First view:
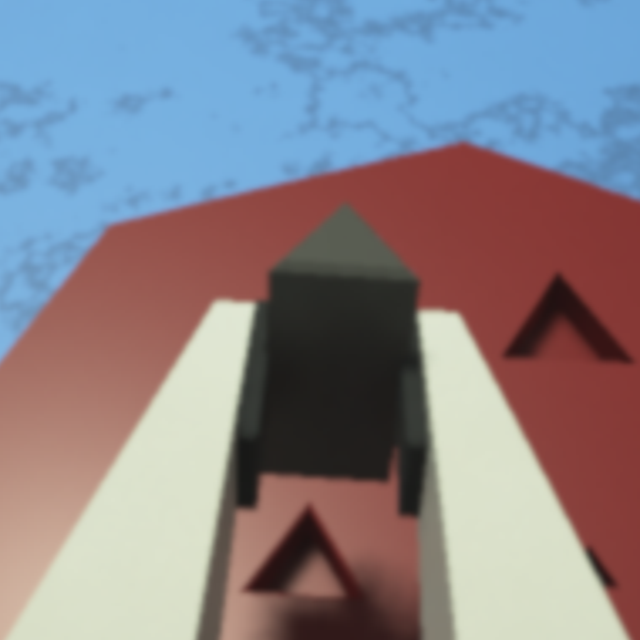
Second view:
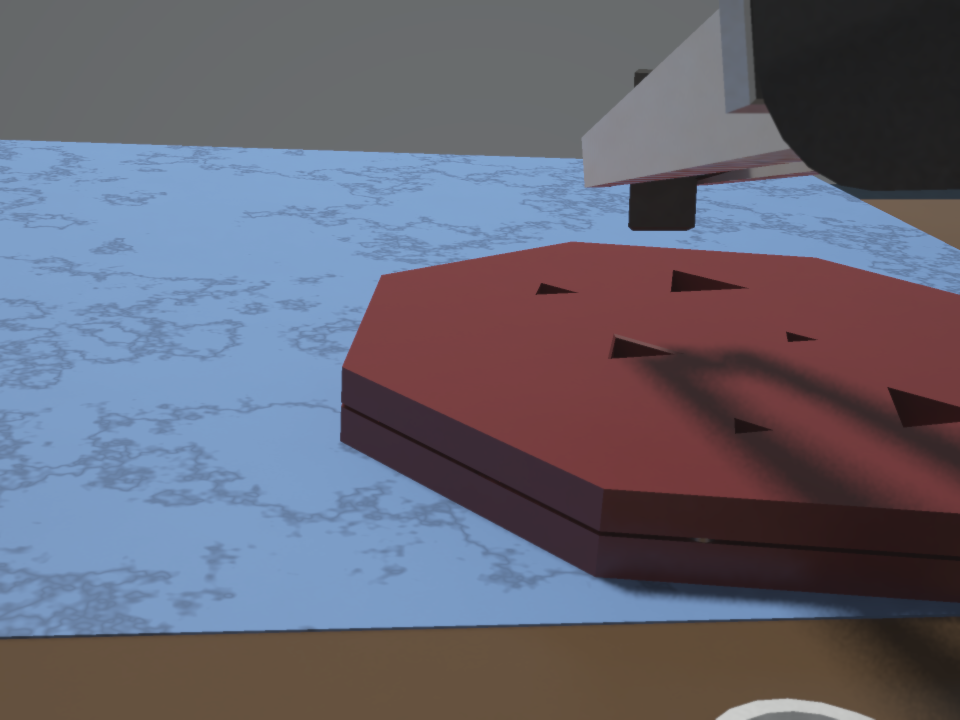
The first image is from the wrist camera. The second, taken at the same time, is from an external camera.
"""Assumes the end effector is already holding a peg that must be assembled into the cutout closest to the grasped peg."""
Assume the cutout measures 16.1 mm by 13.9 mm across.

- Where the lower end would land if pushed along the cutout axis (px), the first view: x=318, y=555
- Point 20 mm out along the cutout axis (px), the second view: x=644, y=256
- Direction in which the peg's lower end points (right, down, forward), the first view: [-0.04, 0.77, 0.63]
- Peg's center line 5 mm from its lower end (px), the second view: x=652, y=205
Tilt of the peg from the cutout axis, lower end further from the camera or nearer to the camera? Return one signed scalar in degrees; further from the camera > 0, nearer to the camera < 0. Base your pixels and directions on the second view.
-10
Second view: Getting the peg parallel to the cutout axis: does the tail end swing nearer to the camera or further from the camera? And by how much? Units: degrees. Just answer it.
Nearer, 10°
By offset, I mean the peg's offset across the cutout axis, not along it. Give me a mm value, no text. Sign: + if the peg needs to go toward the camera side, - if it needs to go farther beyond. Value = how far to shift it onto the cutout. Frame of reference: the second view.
2.1
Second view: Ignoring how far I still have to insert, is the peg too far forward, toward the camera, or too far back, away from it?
It's too far back.
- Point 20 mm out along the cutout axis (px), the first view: x=309, y=488
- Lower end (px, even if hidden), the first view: x=325, y=456
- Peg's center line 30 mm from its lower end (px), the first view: x=344, y=258
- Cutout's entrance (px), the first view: x=306, y=563
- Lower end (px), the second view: x=651, y=229
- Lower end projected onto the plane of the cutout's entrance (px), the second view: x=639, y=345
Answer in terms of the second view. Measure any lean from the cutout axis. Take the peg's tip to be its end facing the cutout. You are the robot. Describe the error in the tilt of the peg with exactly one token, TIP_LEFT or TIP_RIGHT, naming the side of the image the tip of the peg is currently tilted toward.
TIP_RIGHT
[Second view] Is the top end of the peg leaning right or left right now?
Left
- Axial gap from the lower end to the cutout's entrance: 25.3 mm
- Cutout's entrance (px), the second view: x=635, y=348
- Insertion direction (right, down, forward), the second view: [-0.06, 0.95, 0.32]
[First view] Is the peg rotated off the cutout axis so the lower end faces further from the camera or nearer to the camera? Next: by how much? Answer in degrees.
Nearer, 10°
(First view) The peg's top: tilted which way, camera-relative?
Away from the camera.
